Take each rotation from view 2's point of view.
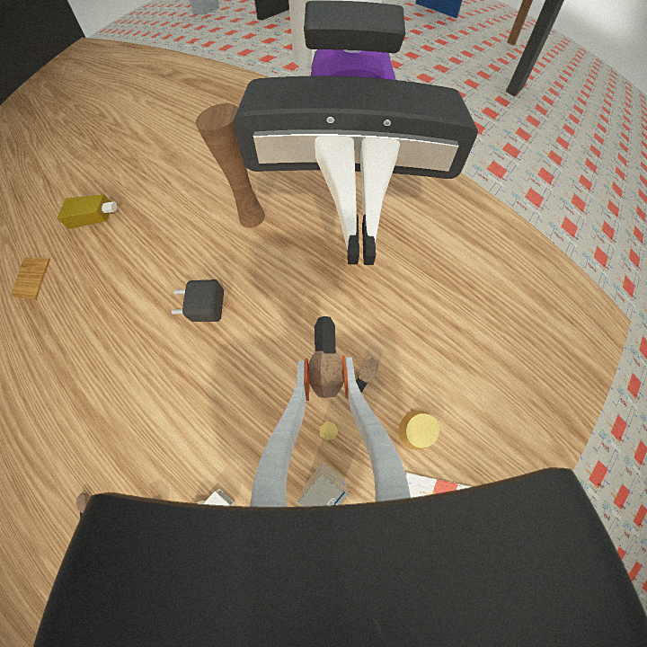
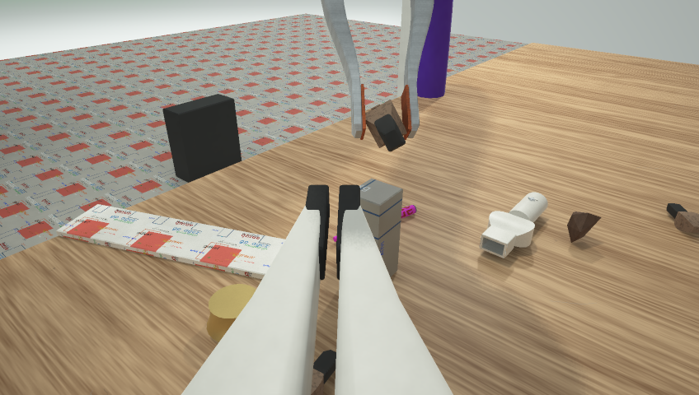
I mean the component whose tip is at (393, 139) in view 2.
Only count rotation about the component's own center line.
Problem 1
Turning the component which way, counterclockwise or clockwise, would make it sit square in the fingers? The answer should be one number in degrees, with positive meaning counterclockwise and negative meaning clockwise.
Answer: -30
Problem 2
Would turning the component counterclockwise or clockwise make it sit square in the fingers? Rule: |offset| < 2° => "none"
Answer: clockwise
